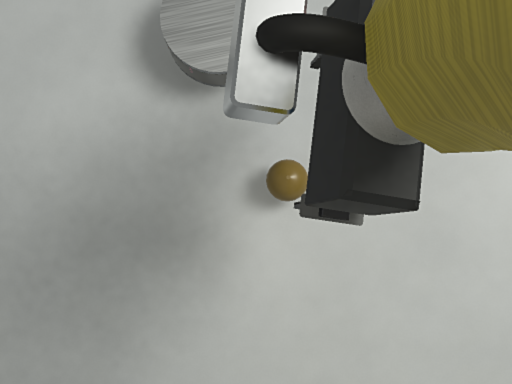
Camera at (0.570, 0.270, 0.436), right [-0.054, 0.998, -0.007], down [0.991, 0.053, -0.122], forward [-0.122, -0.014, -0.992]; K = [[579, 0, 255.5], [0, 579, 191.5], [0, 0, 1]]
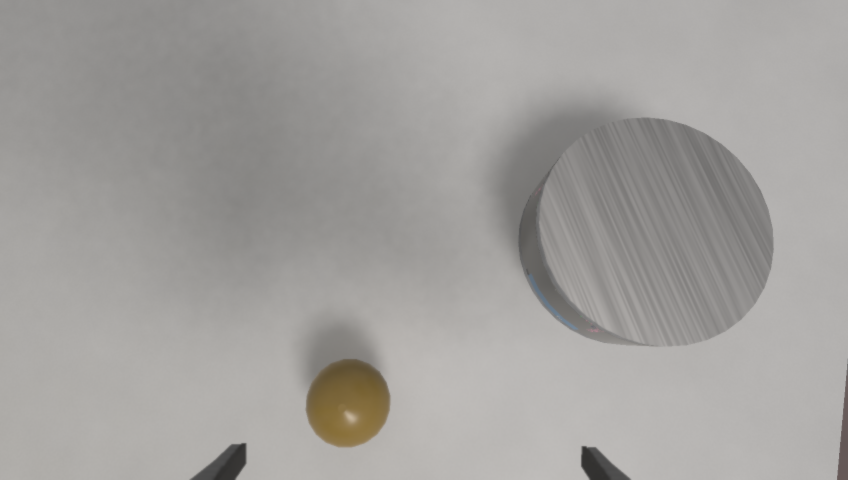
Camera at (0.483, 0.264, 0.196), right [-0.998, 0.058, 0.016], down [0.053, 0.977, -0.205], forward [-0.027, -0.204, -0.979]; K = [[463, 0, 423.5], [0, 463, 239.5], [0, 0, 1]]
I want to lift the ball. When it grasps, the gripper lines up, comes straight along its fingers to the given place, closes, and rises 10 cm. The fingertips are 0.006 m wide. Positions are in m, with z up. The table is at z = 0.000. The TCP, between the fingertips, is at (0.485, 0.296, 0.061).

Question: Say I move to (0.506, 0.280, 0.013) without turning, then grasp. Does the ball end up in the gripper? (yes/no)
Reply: yes

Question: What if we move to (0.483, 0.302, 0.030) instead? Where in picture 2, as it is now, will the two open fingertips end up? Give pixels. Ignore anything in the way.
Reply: (283, 449) and (555, 452)

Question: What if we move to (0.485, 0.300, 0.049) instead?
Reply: (261, 459) and (568, 462)

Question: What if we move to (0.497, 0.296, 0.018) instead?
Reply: (254, 425) and (505, 428)
